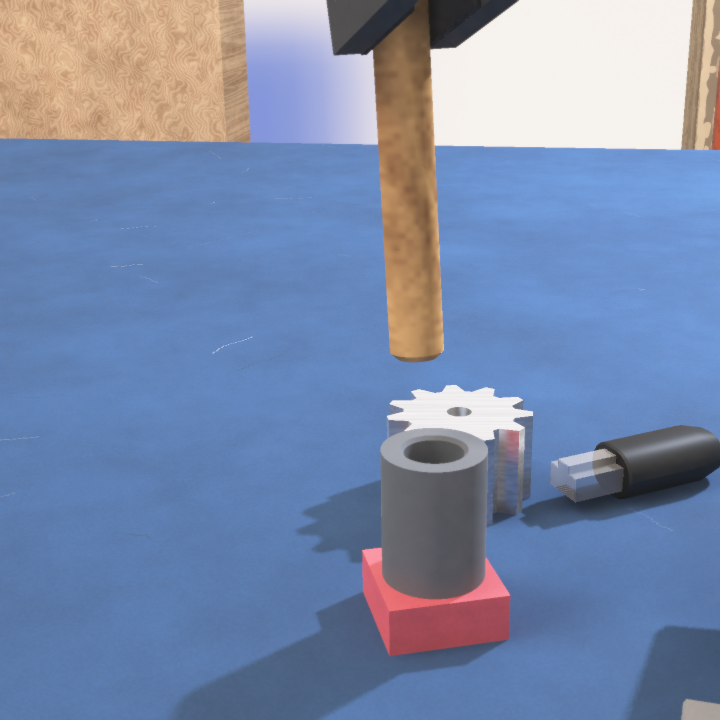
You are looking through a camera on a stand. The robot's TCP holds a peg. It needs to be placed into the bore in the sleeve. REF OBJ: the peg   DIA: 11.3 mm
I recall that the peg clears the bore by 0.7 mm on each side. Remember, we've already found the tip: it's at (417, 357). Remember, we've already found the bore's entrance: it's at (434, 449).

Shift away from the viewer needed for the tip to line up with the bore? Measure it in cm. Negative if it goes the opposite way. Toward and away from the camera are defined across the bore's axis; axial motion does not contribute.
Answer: -0.64

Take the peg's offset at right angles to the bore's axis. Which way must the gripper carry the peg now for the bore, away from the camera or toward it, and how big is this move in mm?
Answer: Toward the camera, 6.4 mm.

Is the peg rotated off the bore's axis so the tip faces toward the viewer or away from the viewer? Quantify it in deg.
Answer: 6 deg toward

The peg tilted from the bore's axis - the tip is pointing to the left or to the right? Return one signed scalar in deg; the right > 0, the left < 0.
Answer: +3

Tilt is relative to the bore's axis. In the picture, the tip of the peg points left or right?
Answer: right

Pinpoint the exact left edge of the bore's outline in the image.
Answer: (403, 448)

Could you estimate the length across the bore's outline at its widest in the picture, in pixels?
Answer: 61

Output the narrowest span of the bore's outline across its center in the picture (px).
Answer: 25

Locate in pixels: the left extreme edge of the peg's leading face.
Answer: (397, 358)

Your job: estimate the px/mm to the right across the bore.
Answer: 4.8

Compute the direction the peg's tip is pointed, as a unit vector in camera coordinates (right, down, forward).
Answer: [0.06, 0.97, 0.25]

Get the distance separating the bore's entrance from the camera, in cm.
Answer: 24.4 cm

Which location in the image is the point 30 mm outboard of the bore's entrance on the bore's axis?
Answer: (434, 312)

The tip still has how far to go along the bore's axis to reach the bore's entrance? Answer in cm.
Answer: 1.81 cm

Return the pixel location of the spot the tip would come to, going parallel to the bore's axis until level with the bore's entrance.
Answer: (417, 436)

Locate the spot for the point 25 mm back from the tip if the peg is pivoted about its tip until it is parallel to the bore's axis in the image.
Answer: (417, 240)
